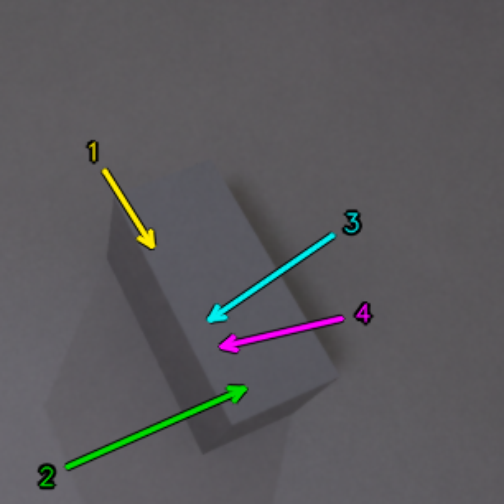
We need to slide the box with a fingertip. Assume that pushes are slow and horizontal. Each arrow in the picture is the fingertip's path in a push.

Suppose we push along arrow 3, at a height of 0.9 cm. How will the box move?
It slides along with almost no turn.
